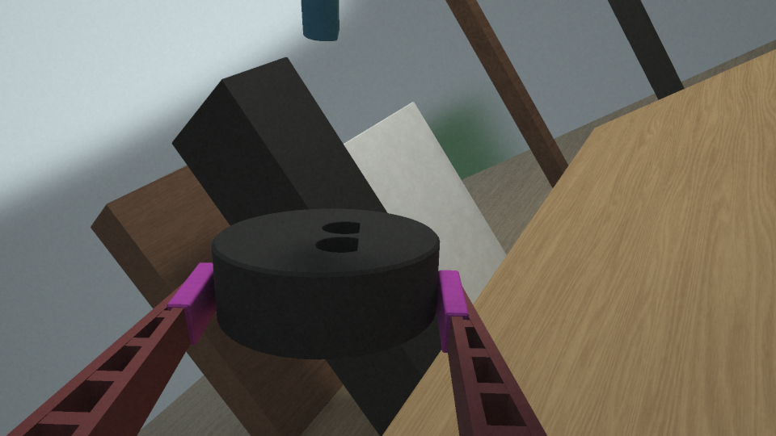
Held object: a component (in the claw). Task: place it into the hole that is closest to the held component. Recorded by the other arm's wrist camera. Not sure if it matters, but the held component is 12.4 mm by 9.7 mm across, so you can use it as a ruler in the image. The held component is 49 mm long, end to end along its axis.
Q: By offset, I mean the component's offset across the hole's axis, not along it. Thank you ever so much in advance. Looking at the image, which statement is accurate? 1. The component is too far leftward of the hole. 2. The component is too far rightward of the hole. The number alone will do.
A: 1

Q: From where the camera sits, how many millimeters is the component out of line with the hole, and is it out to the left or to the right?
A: 5.3 mm, to the left

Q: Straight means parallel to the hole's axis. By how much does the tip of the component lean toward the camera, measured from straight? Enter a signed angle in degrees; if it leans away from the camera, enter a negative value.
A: -22°

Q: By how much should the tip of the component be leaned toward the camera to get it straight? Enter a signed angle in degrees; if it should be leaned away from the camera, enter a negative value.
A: 22°

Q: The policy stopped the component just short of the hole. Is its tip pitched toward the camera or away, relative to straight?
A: Its tip is pitched away from the camera.
